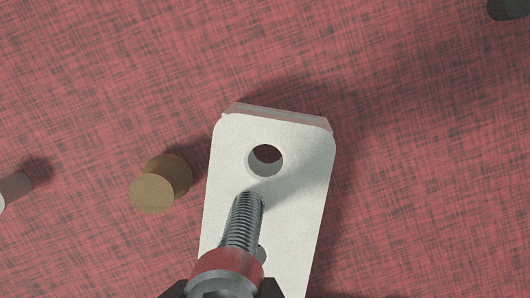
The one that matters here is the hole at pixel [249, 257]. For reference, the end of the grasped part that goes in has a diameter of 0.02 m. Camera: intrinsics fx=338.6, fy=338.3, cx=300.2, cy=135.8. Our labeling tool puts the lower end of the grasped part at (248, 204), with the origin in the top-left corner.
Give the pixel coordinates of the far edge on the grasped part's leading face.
(245, 217)
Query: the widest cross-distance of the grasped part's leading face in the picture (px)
29 px
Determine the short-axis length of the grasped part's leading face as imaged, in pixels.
26 px
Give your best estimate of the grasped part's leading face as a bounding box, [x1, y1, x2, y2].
[234, 191, 263, 217]
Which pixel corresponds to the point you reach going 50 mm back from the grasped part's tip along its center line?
(235, 254)
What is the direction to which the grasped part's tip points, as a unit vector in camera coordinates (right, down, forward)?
[-0.02, -0.28, 0.96]
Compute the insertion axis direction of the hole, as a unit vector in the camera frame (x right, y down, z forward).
[-0.03, -0.25, 0.97]
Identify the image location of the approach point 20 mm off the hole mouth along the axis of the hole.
(245, 277)
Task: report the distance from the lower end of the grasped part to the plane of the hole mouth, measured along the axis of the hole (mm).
0.4 mm
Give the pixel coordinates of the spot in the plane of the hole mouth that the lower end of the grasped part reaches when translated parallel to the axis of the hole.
(248, 204)
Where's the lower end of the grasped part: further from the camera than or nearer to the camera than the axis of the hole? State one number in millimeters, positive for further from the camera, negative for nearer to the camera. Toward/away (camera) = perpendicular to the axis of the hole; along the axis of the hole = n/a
-36.6
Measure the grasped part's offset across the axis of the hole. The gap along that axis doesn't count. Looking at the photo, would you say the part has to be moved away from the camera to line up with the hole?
Yes
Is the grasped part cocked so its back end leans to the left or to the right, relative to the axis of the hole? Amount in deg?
0°
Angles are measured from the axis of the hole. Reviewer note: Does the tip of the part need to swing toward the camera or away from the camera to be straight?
The tip needs to swing 2° away from the camera.
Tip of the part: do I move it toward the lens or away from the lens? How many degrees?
Away from the lens, 2°
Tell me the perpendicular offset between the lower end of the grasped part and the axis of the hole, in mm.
37.5 mm
